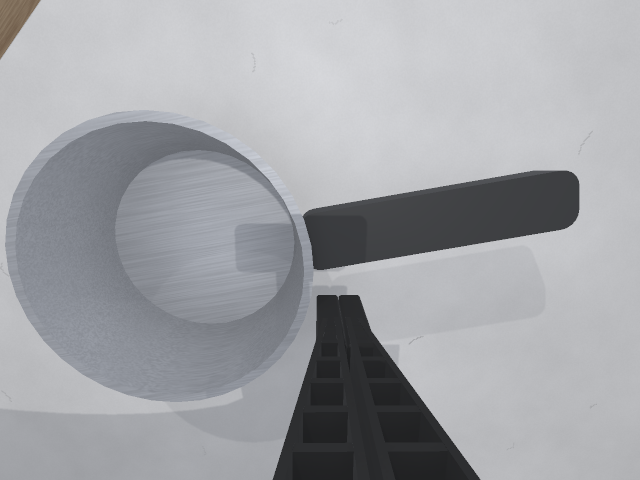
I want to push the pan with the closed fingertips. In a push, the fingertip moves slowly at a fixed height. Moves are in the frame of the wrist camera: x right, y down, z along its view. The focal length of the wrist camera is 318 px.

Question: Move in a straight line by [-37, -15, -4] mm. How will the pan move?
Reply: It slides along with almost no turn.
